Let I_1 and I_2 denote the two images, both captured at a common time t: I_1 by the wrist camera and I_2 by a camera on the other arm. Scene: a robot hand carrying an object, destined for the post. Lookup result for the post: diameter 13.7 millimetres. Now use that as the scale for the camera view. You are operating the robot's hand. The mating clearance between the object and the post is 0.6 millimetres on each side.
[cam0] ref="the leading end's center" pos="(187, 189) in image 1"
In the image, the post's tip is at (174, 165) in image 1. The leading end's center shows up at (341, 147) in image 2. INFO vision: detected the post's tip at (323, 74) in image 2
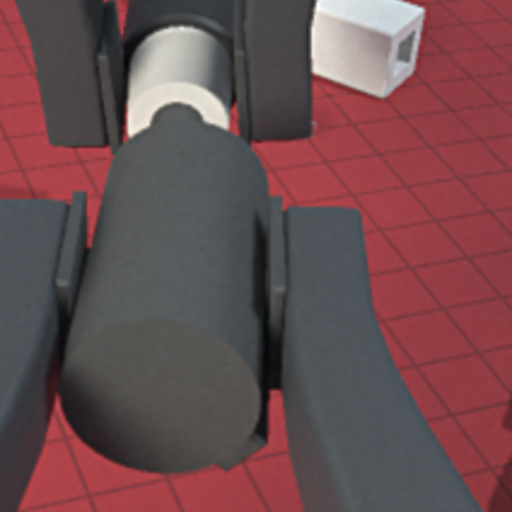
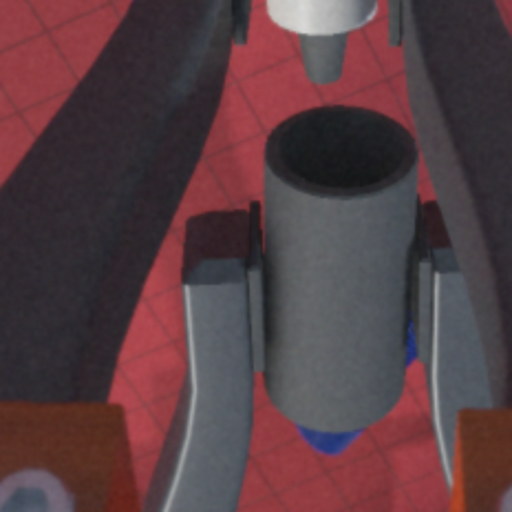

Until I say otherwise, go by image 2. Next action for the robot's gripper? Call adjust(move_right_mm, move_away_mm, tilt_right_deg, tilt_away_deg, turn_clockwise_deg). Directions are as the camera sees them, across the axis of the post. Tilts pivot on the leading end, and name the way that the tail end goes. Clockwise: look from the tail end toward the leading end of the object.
adjust(-1.9, 2.2, 2, 0, 0)
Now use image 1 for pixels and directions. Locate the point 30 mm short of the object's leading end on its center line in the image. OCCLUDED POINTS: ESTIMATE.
(163, 366)
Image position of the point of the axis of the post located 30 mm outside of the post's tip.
(161, 327)
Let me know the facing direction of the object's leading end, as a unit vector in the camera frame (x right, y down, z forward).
[0.08, -0.52, 0.85]
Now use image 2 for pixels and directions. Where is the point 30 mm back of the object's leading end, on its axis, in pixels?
(335, 347)
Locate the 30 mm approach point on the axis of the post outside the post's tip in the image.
(328, 280)
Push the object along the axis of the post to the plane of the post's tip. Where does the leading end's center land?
(340, 84)
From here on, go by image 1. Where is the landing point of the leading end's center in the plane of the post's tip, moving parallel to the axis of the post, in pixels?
(190, 148)
